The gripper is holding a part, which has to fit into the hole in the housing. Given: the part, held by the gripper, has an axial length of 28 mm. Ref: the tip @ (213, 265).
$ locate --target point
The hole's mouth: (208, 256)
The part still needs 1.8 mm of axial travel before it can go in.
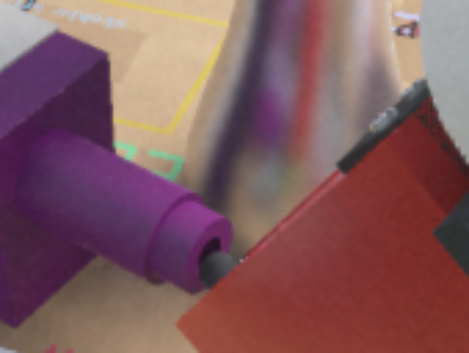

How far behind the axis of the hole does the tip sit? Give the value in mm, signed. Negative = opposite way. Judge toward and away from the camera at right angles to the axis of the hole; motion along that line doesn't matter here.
0.8
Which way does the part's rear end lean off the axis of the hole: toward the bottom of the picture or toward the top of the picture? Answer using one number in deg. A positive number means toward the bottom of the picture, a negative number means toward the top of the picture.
19
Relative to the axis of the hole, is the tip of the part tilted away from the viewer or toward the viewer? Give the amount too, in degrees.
15 degrees away
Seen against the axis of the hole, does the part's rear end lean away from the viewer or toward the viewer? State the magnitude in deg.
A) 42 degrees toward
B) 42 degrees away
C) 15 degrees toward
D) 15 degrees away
C
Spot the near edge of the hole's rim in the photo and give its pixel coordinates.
(200, 252)
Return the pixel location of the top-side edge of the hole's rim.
(218, 237)
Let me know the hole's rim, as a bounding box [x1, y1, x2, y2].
[195, 236, 220, 275]
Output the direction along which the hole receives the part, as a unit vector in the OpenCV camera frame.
[-0.79, -0.45, 0.42]
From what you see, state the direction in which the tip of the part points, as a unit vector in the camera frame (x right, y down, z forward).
[-0.47, -0.67, 0.57]
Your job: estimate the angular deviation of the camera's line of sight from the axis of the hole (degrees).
65
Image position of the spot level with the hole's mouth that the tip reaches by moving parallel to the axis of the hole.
(207, 262)
